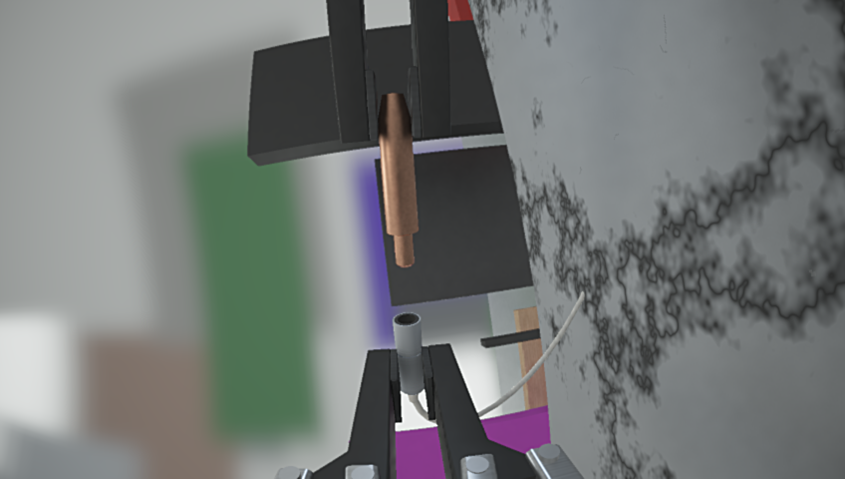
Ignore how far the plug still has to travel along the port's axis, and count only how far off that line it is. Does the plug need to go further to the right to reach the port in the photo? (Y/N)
N
